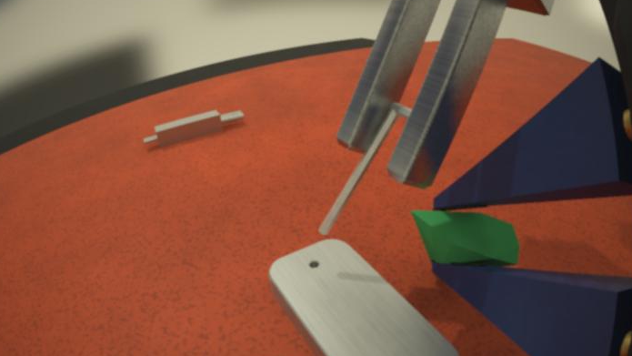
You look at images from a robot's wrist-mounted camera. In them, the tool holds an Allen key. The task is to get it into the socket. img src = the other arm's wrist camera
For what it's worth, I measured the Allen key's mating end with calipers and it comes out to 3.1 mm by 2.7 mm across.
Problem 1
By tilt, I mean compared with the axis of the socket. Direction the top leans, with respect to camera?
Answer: Away from the camera.
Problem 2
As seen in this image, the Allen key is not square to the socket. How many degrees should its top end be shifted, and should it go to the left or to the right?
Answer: 31 degrees, to the left
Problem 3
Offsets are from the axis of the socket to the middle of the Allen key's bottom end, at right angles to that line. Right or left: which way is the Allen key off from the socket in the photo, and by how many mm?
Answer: Right, 2.9 mm
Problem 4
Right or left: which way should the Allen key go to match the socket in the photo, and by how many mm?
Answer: Left, 2.9 mm
